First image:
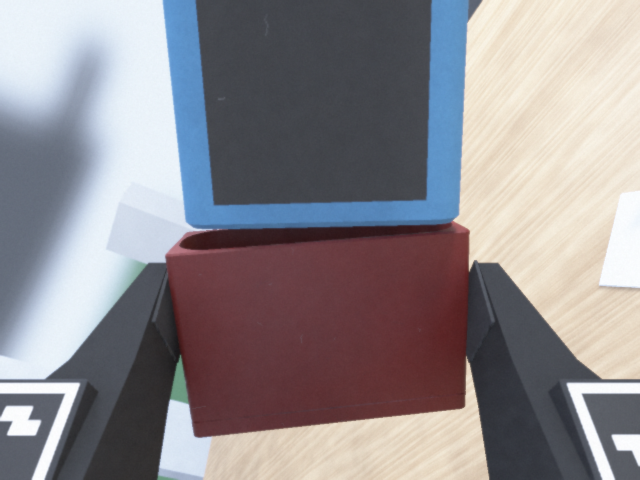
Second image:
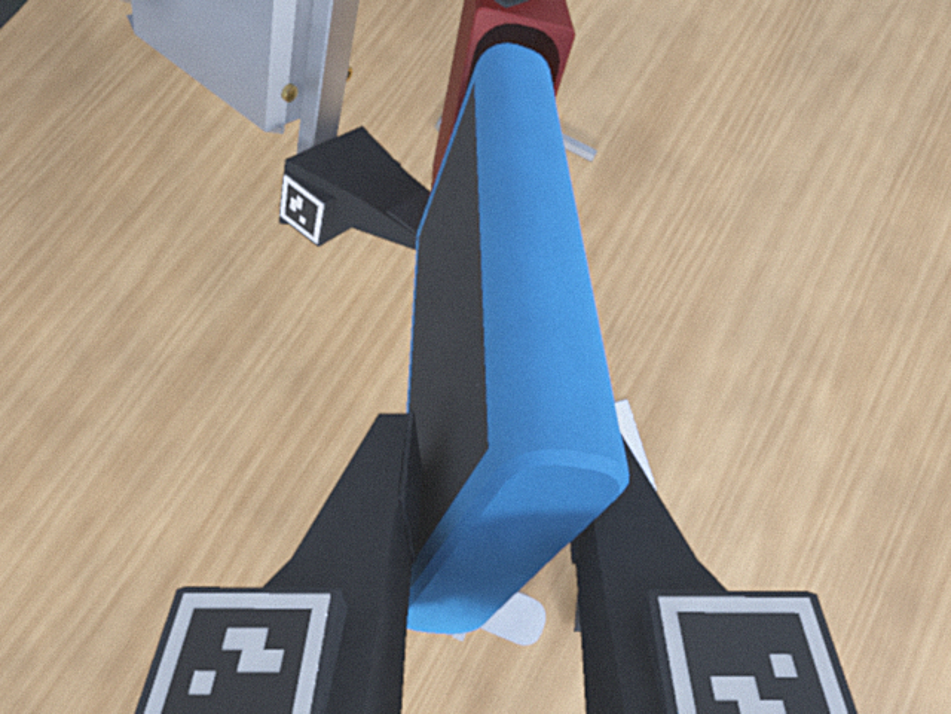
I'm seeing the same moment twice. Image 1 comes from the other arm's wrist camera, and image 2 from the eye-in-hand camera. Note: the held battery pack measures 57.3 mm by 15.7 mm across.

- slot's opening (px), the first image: (317, 230)
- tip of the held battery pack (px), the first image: (321, 220)
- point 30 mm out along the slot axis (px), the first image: (308, 89)
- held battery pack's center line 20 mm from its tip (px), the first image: (318, 124)
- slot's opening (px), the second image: (491, 157)
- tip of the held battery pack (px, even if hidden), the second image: (476, 164)
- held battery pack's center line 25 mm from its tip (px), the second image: (478, 233)
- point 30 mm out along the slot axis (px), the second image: (495, 235)
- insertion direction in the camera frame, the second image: [-0.01, -0.74, 0.67]
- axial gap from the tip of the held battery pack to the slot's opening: 2.9 mm
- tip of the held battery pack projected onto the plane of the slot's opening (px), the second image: (476, 157)
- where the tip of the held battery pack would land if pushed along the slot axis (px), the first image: (322, 233)
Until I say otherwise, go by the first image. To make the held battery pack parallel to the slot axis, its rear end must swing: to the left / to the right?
left
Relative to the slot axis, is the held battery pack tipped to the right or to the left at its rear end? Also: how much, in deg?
2° right
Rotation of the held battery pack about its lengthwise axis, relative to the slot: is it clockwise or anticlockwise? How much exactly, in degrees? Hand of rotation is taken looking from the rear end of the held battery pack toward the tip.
7° clockwise
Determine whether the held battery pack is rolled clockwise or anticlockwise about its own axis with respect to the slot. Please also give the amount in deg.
7° clockwise
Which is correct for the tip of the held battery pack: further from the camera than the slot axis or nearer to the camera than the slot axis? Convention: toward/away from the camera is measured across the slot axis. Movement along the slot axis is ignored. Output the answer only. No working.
nearer
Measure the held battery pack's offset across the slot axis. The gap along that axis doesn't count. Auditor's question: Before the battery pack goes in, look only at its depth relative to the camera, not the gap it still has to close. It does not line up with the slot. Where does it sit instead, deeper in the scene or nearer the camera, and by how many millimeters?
Nearer the camera, 3.4 mm
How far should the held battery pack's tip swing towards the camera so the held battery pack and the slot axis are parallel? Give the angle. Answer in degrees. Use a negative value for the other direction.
-1
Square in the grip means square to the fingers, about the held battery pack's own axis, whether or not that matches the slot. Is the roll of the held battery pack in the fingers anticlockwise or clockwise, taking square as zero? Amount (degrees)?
21° clockwise
